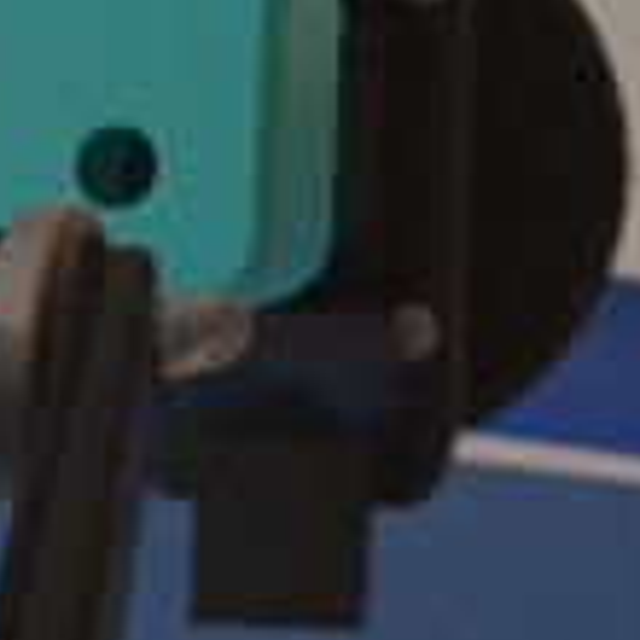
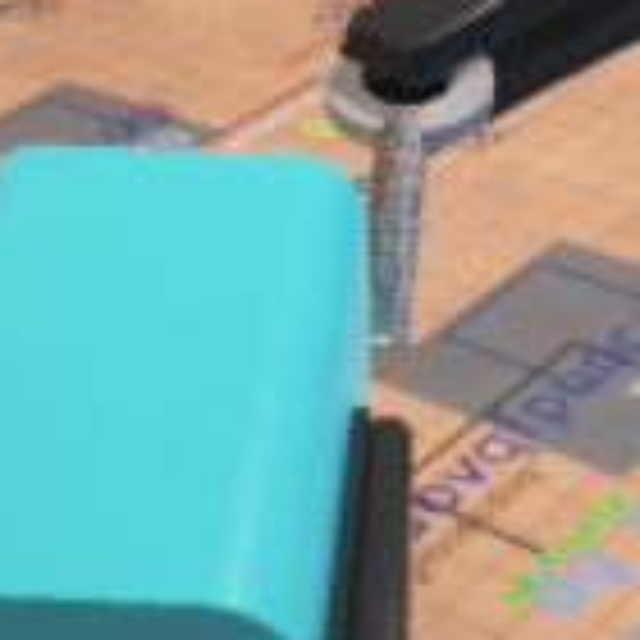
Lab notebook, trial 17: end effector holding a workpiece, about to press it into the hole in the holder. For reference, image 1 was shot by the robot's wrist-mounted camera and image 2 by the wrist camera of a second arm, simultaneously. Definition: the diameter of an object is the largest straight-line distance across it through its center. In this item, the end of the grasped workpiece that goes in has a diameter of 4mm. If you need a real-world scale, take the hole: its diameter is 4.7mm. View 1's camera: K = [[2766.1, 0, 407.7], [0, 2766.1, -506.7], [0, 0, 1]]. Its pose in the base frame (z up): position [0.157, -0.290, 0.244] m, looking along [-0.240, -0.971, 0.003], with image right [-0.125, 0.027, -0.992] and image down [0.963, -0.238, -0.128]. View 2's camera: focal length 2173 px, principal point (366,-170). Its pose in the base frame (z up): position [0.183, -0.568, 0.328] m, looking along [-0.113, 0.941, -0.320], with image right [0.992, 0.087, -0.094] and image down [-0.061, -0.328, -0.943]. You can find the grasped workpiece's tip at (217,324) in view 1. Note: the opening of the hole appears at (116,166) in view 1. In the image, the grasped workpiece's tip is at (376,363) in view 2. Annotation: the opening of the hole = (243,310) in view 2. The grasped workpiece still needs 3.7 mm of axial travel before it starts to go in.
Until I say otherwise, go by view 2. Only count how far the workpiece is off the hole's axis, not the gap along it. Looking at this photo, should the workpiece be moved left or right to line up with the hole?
It should be moved left.
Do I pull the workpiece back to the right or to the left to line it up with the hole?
left
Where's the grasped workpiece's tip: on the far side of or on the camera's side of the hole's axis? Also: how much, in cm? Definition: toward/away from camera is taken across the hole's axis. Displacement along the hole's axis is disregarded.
far side, 0.53 cm
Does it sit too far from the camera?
Yes.
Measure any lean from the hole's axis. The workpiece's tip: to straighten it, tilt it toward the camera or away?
Toward, by 8°.
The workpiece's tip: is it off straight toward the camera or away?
Away, by 8°.
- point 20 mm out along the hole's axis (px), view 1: (53,159)
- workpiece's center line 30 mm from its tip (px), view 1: (42,357)
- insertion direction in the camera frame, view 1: [0.05, 0.25, 0.97]
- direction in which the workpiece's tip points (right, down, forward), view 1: [0.19, 0.24, 0.95]
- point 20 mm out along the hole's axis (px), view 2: (278,141)
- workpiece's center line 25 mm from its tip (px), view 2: (404,120)
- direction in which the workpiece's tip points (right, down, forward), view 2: [-0.09, 0.52, -0.85]
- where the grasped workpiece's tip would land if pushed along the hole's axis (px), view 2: (372,399)
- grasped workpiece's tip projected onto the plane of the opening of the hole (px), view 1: (225,322)
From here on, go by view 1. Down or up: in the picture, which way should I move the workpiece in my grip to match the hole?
up
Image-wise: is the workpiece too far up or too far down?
Too far down
